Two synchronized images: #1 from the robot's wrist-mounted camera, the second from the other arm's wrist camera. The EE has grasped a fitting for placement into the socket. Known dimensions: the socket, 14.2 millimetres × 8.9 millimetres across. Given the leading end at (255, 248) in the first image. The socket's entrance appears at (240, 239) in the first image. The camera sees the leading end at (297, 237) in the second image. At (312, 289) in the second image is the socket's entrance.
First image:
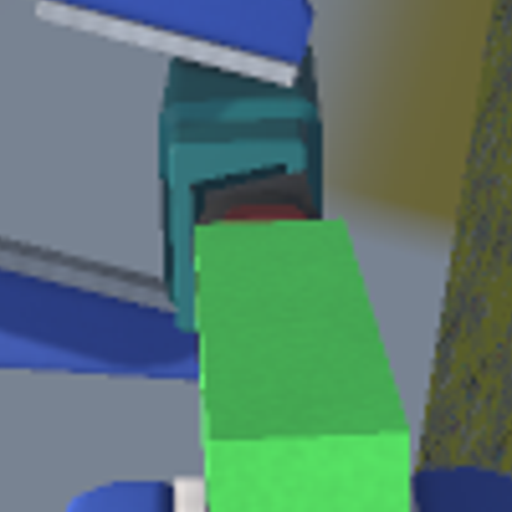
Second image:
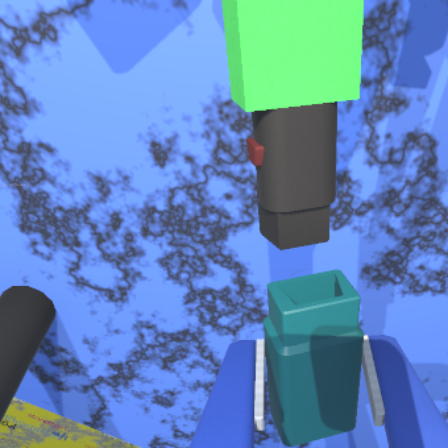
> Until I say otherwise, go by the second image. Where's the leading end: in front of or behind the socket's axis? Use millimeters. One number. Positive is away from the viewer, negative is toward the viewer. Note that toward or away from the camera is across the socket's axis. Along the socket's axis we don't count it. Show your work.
The second image: leading end at (297, 237), socket at (312, 289)
The first image: leading end at (255, 248), socket at (240, 239)
Let g be the gap along the axis, d the offset away from the second image's camera, and s the offset to the right in the second image
s ≈ -3.1 mm
In the second image it looks 10.5 mm out along the axis: 0.83 g + 0.56 d + 0.01 s = 10.5
In the first image it looks 1.3 mm across the axis (right is positive): 0.96 d - 0.27 s = 1.3
Solving: g = 12.4 mm, d = 0.5 mm
So: 0.5
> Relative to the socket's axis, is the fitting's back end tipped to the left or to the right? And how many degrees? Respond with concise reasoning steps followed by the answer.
Leading end at (297, 237)
30 mm back along its center line: (293, 72)
If it were straight, that would be at (295, 74)
The difference has a component of 2.0 px to the left
At about 5.98 px/mm, that's 2.0 / 5.98 = 0.3 mm
Its back end leans asin(0.3 / 30) = 1° that way, so its leading end points to the right
So: 1° left
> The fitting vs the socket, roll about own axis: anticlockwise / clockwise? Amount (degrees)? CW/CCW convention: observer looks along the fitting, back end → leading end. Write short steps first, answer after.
Across its leading end, its midline runs from (268, 243) to (326, 232)
Matched to the socket, that would run from (268, 243) to (326, 232)
So it's rolled about 0°
So: 0°
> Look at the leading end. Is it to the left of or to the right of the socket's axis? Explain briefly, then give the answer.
Leading end at (297, 237), socket at (312, 289)
Gap along the axis ≈ 12.3 mm
Pushed straight in, it lands at (298, 288)
Its miss has a component of 14.1 px to the left
Scale that way ≈ 4.52 px/mm
Offset = 14.1 / 4.52 = 3.1 mm
So: left
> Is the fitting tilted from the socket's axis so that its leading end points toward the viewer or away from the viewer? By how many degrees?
3° toward
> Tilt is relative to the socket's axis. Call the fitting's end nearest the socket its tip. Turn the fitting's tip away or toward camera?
away
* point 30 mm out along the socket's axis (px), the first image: (237, 349)
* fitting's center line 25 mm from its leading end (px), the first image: (271, 347)
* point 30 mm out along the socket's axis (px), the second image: (313, 150)
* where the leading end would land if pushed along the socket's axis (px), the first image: (256, 209)
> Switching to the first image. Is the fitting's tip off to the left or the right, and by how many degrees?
The left, 3°
